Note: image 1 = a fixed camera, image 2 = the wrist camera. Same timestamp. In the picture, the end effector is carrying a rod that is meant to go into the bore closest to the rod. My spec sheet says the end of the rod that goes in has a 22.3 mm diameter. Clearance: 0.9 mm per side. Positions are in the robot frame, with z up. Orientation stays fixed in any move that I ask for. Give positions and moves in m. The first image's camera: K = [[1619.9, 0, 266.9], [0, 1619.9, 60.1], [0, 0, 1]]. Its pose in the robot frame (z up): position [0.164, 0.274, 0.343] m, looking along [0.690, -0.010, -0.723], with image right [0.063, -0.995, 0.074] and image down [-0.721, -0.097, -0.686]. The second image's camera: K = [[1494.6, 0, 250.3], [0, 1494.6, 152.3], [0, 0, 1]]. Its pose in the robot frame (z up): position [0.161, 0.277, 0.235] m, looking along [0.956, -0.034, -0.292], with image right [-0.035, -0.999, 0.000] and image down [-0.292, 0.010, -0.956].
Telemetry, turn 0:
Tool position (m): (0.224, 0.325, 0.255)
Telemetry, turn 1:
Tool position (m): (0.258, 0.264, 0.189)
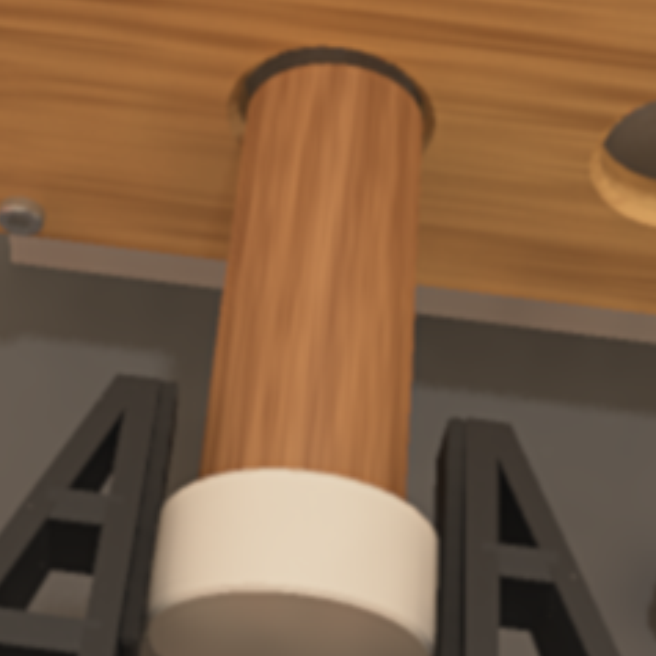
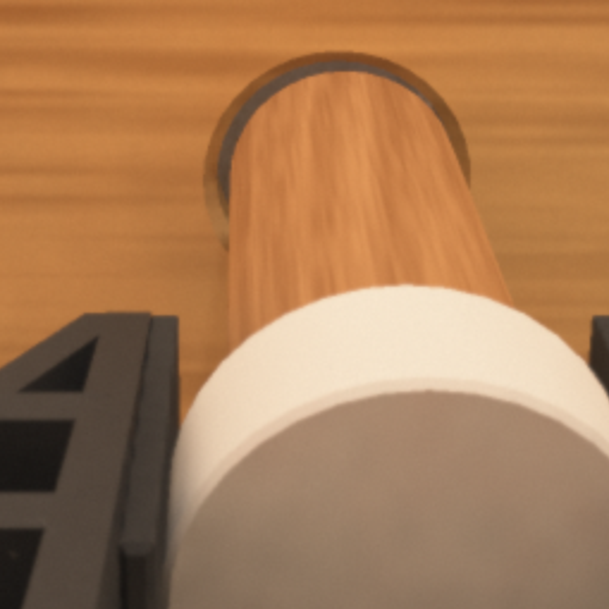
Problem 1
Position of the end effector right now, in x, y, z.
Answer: (0.258, 0.264, 0.189)

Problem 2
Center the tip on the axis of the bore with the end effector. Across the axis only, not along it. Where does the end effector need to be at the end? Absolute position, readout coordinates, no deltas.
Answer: (0.258, 0.265, 0.189)
